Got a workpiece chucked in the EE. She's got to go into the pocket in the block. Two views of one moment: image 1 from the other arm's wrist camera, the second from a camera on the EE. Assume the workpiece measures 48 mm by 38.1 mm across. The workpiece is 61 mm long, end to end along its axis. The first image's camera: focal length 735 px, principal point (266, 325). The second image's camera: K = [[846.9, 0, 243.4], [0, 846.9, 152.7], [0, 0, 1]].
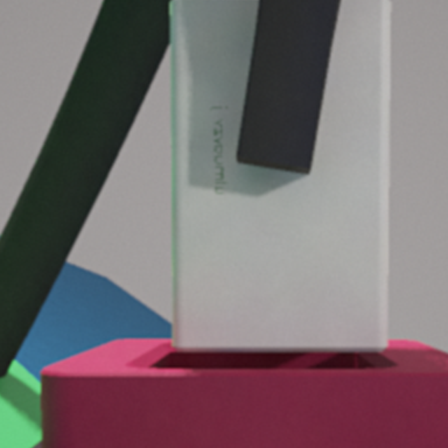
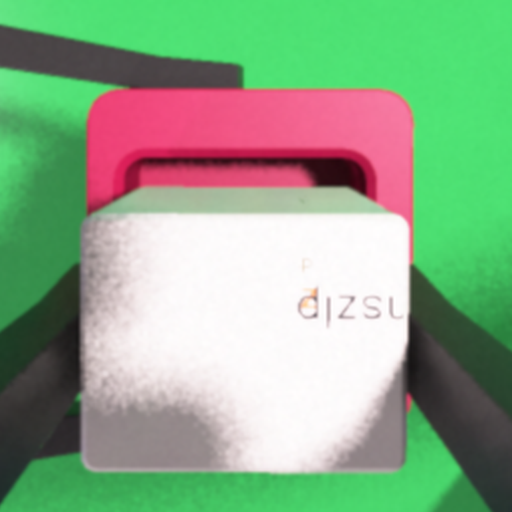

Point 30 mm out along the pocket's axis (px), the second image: (245, 282)
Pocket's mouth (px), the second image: (244, 257)
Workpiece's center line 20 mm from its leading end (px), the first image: (278, 244)
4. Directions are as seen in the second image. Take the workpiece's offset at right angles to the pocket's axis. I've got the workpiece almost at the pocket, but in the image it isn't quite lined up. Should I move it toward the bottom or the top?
top
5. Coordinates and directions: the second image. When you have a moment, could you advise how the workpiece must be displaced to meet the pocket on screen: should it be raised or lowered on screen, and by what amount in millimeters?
Raised, 3.2 mm
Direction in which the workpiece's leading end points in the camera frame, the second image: [0.00, -0.03, 1.00]
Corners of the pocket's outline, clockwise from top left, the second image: (122, 157), (368, 157), (366, 357), (122, 357)
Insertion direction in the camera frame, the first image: [0.00, 1.00, 0.06]
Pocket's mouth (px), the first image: (262, 352)
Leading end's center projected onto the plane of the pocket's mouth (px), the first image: (277, 352)
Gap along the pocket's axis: 2.3 mm
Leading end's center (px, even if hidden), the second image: (244, 274)
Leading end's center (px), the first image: (277, 341)
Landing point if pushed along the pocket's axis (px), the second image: (244, 272)
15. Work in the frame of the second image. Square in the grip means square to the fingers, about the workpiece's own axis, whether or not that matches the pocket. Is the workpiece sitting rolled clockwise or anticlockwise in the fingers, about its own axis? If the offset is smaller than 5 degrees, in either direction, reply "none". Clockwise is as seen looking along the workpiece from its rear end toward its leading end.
none
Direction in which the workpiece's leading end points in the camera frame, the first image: [0.00, 1.00, 0.06]
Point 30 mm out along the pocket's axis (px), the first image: (262, 206)
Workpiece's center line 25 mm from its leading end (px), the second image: (244, 296)
